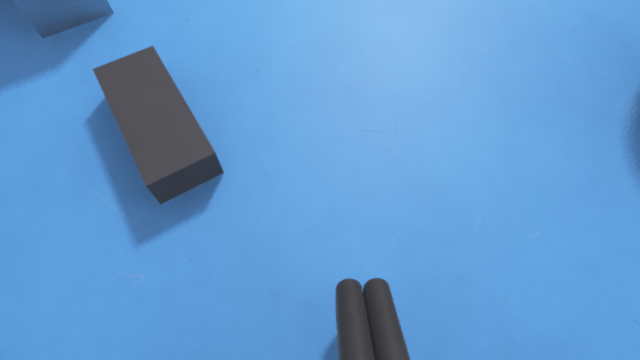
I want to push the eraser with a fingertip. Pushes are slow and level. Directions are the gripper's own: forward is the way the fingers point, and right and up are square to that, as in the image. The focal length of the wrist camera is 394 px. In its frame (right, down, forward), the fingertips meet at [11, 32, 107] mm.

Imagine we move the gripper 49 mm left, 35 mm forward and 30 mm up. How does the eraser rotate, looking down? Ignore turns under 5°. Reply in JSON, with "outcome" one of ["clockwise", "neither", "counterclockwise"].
{"outcome": "neither"}
